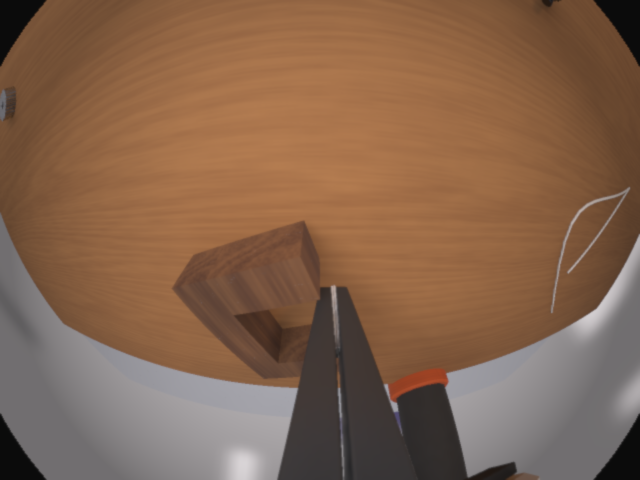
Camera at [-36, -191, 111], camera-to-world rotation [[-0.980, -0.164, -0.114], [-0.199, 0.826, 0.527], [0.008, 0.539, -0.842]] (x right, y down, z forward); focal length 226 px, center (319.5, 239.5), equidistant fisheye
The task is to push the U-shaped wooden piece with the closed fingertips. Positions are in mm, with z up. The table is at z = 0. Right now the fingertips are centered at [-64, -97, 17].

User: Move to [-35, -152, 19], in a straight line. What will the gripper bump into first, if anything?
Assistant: The U-shaped wooden piece
